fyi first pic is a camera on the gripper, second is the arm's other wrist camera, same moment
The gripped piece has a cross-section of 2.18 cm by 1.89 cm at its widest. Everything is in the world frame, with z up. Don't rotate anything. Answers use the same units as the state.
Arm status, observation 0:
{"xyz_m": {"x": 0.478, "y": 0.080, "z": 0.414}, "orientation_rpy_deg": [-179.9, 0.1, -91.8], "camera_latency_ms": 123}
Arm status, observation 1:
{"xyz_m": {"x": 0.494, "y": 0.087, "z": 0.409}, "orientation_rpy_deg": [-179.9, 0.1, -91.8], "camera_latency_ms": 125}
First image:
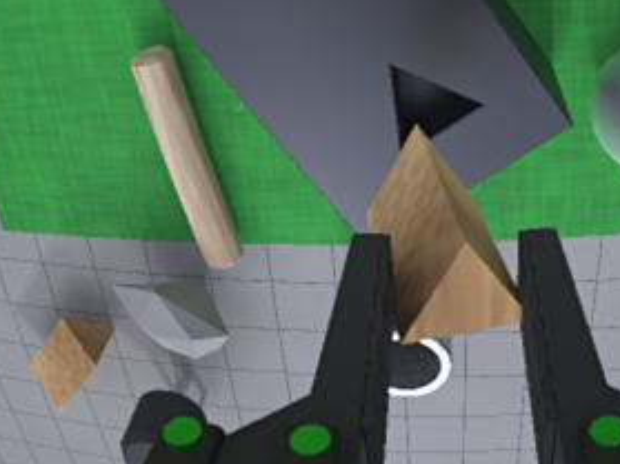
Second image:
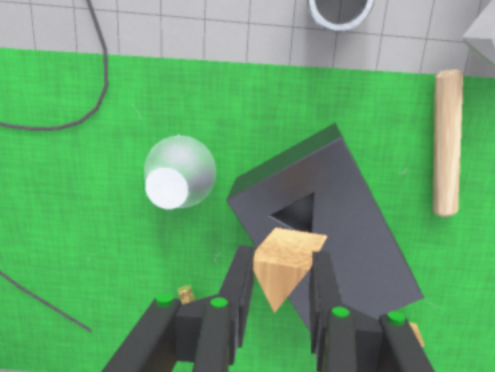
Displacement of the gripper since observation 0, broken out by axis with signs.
{"x": 0.016, "y": 0.007, "z": -0.005}
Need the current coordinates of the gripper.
{"x": 0.494, "y": 0.087, "z": 0.409}
